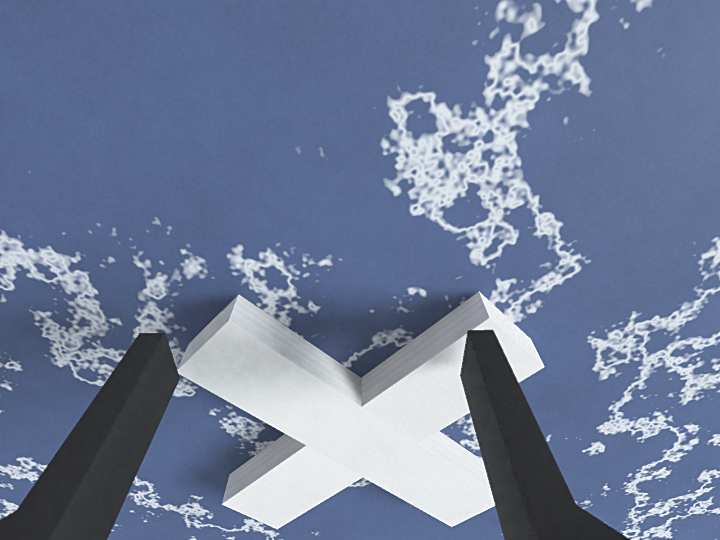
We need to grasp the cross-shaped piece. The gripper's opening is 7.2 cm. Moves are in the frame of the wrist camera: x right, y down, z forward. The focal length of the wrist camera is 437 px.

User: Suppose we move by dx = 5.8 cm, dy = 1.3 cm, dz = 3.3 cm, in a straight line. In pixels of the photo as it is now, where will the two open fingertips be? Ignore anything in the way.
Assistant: (395, 377) and (616, 375)

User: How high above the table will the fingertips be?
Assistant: -0.4 cm

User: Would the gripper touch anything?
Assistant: Yes
